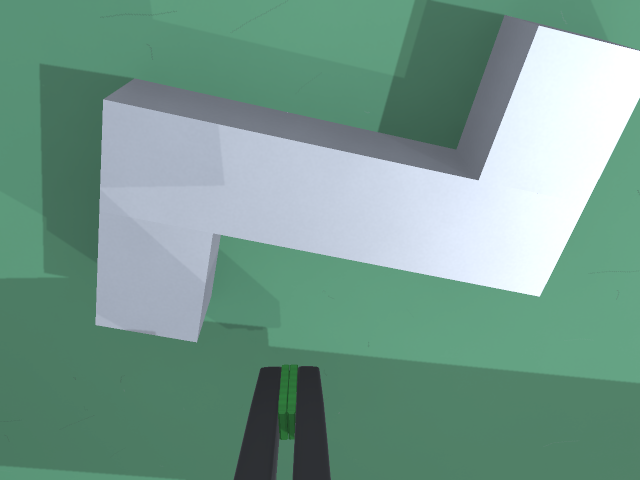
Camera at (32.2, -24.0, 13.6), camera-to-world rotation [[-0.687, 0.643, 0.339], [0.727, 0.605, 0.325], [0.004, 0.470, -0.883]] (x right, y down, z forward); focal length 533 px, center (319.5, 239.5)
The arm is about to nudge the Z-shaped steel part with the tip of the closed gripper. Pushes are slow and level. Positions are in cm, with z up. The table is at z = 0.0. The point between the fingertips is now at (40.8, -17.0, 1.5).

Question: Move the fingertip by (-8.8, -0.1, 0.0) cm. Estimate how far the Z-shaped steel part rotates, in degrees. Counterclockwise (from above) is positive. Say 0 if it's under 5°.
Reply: 24
